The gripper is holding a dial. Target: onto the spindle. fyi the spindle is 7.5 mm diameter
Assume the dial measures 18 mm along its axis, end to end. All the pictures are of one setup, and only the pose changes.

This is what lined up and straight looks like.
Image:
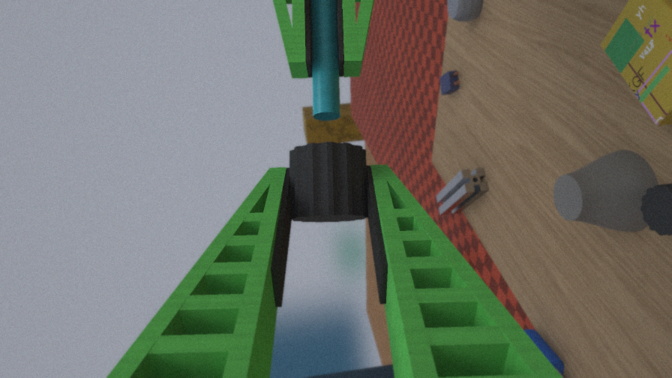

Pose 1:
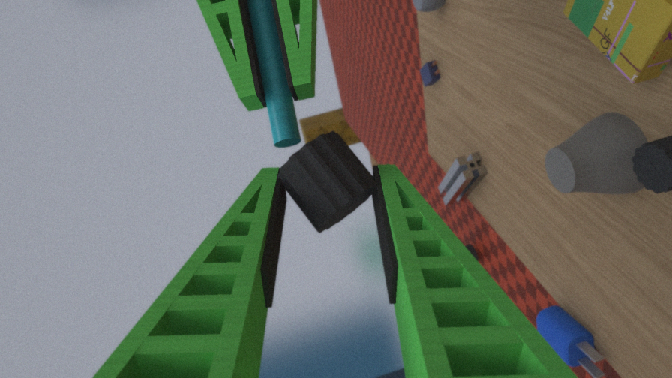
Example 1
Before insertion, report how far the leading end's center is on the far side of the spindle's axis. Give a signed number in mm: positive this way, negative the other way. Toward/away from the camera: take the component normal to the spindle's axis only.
0
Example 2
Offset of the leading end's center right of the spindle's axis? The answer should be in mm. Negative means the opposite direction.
5
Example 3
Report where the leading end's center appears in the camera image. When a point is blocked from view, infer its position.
[307, 156]

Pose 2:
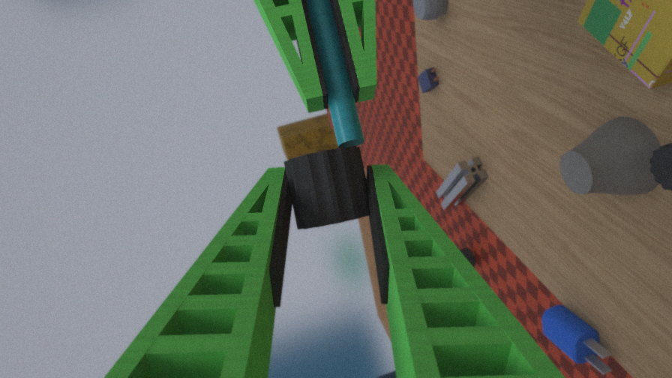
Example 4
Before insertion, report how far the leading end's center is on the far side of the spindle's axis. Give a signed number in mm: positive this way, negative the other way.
-4
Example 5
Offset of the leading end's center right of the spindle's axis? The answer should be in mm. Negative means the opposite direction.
-9
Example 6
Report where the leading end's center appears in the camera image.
[321, 154]

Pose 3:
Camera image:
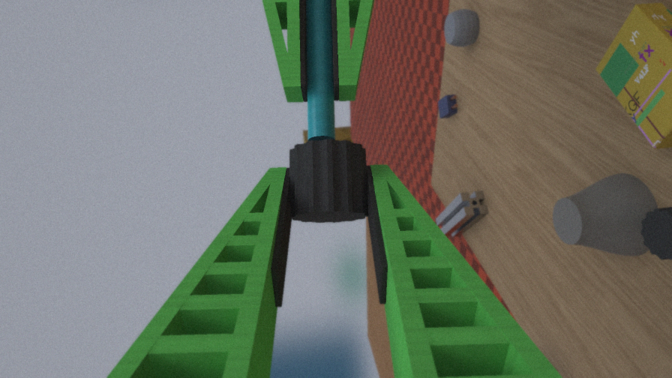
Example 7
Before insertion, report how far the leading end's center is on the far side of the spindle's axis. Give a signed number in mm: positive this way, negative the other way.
0
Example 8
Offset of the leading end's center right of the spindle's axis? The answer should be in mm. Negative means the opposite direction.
2
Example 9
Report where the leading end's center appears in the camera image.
[327, 151]

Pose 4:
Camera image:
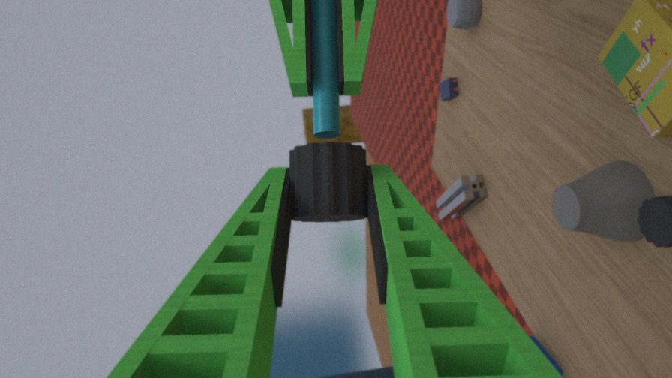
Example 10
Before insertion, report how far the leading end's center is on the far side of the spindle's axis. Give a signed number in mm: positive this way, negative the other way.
-3
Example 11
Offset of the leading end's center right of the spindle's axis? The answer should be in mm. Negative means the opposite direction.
0
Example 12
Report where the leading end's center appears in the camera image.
[327, 151]

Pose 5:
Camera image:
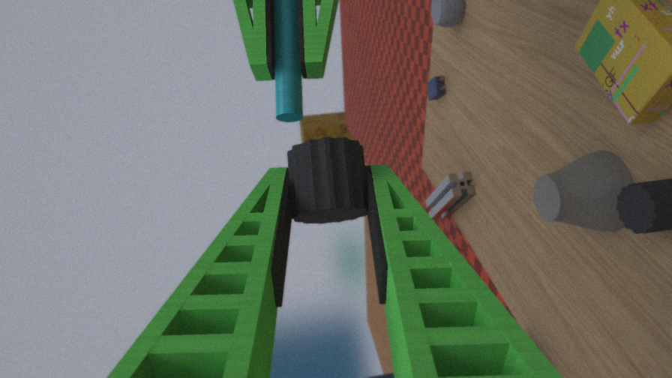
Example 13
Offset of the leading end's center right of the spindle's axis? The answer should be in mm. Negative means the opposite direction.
9
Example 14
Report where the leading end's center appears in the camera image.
[325, 150]

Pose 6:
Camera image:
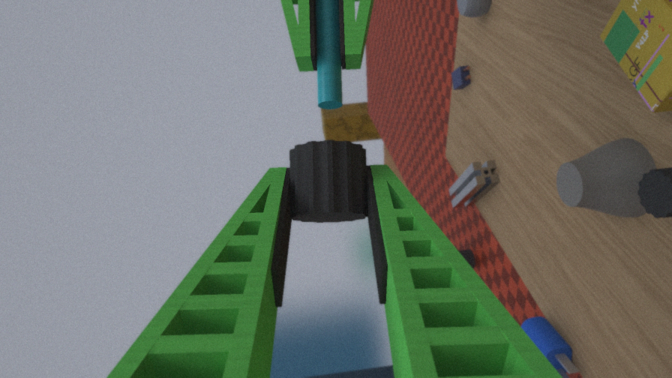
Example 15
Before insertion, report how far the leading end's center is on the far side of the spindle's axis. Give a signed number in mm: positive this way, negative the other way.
-12
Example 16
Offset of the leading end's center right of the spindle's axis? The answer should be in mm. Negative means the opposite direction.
-1
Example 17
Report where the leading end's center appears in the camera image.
[327, 151]

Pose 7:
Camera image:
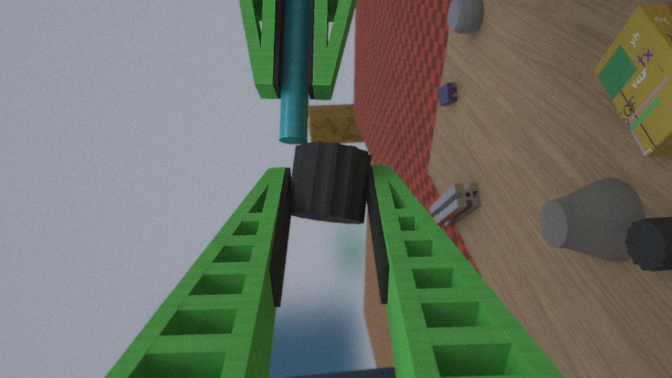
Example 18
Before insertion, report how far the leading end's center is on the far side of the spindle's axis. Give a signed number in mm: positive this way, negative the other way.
2
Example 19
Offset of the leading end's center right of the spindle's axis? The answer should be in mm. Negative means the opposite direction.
11
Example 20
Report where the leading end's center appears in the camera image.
[333, 152]
